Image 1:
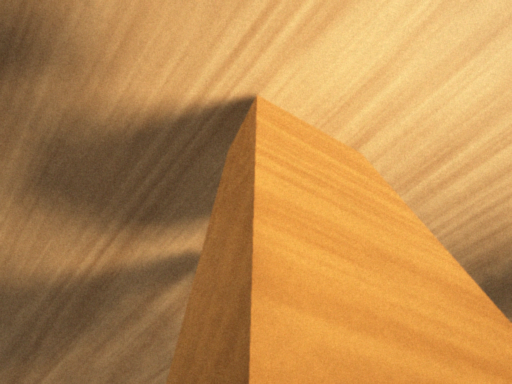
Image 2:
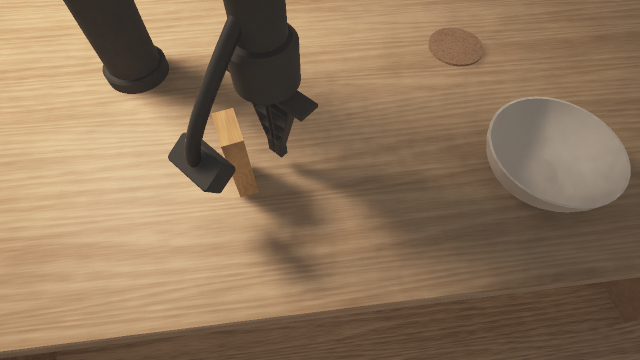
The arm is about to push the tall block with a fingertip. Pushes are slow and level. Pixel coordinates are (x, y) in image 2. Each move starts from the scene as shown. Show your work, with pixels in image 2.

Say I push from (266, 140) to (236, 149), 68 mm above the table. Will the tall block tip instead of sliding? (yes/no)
Center of mass: (237, 156)
The push is 68 mm up, and the edge of the base is 11 mm past the center of mass.
Tipping takes table friction over about 0.2, and most tables have more.
Answer: yes

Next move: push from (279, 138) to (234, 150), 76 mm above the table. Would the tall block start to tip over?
Center of mass: (237, 156)
The push is 76 mm up, and the edge of the base is 13 mm past the center of mass.
Tipping takes table friction over about 0.2, and most tables have more.
Answer: Yes.
